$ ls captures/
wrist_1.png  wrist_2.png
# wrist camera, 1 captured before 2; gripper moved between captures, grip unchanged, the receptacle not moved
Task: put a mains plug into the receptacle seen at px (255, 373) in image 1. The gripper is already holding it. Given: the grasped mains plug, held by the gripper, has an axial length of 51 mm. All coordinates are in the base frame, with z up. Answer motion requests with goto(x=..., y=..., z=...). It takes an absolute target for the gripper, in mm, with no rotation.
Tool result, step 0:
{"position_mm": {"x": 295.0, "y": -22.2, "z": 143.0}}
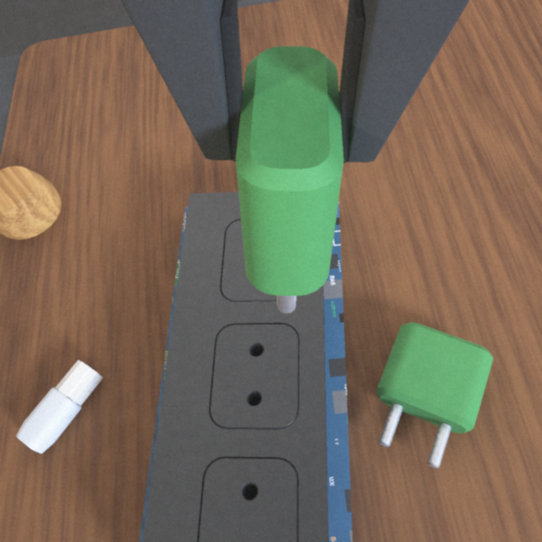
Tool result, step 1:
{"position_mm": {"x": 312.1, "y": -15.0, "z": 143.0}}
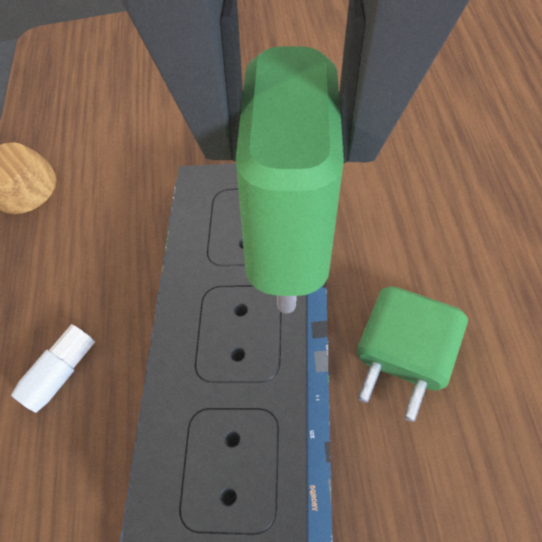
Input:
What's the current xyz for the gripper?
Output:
{"x": 312.1, "y": -15.0, "z": 143.0}
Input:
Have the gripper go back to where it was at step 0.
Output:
goto(x=295.0, y=-22.2, z=143.0)
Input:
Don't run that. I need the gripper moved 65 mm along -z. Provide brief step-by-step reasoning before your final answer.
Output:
Now at {"x": 312.1, "y": -15.0, "z": 143.0}
Move by {"x": 0.0, "y": 0.0, "z": -65.0}
x: 312.1 + 0.0 = 312.1
y: -15.0 + 0.0 = -15.0
z: 143.0 - 65.0 = 78.0
Final answer: goto(x=312.1, y=-15.0, z=78.0)
